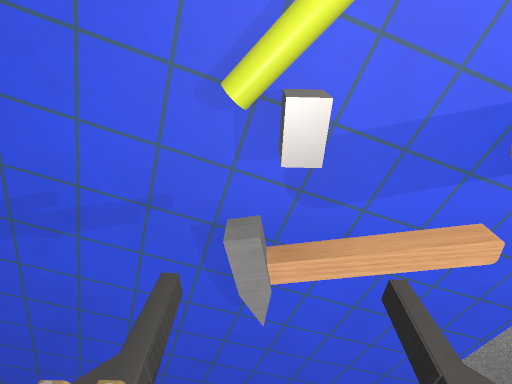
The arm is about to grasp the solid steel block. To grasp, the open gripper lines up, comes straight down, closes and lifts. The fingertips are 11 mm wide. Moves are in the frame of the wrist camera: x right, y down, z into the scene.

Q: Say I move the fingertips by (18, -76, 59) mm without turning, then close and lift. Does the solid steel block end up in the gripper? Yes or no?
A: Yes
